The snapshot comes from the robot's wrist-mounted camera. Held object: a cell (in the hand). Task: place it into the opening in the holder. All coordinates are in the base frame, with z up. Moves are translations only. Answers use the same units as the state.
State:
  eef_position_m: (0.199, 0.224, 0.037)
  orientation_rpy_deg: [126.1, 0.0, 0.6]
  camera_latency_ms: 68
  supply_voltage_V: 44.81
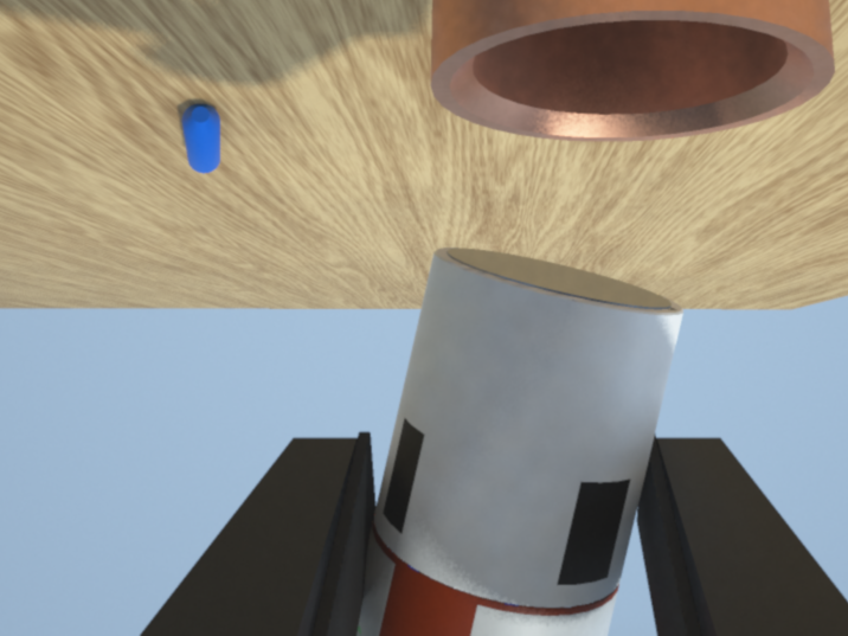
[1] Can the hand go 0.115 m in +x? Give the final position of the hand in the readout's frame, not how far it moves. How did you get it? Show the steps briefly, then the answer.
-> Now at (0.199, 0.224, 0.037)
Move by (0.115, 0.000, 0.000)
x: 0.199 + 0.115 = 0.314
y: 0.224 + 0.000 = 0.224
z: 0.037 + 0.000 = 0.037
=> (0.314, 0.224, 0.037)
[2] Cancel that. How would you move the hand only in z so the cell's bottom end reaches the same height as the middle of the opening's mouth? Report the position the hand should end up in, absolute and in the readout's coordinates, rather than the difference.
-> (0.199, 0.224, 0.022)
